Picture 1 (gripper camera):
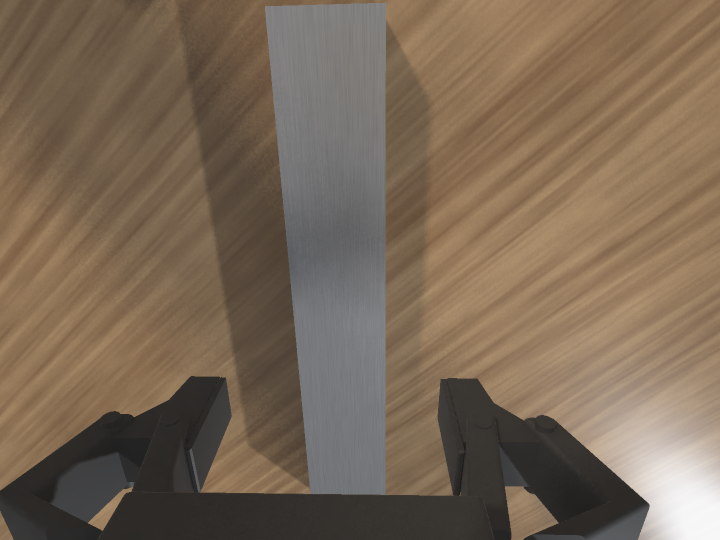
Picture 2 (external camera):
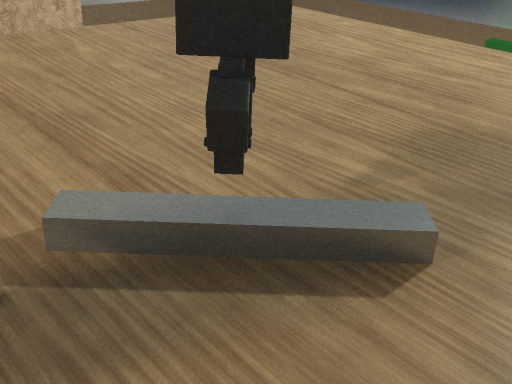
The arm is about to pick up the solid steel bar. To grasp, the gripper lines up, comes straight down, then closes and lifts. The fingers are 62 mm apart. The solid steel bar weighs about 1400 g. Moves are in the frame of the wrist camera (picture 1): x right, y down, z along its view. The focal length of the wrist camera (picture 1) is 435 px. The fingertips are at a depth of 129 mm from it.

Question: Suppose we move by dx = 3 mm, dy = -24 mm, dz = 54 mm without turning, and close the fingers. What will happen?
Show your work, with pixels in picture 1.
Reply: Open fingertips: [275, 303] and [423, 303]
Their height above the table: 6 mm
Way in: clear.
The fingers overlap it by 16 mm from their tips.
Width at the pads: 35 mm
Once gripped, the pads press on it head-on.
Weight: about 1400 g
Center of mass: [342, 323], 7 mm horizontally from the middle of where it's gripped
The pads can hold that.
Answer: It's held firmly, and lifts cleanly.
